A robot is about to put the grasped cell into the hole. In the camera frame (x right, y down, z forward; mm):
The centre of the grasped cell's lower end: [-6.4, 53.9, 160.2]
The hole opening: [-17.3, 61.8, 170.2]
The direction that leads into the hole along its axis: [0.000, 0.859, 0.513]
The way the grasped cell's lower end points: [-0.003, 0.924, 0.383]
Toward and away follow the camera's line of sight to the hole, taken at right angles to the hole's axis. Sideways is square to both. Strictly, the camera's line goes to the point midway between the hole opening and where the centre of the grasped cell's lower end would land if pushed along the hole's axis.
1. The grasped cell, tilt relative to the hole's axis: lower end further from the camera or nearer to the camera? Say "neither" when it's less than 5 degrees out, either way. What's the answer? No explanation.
nearer
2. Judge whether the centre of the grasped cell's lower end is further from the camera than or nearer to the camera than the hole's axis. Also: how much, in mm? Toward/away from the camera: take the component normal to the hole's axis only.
nearer, 6 mm
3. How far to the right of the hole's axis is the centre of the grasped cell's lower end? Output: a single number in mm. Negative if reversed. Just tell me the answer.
10
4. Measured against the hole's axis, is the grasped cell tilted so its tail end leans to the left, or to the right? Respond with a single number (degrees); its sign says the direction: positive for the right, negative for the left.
1
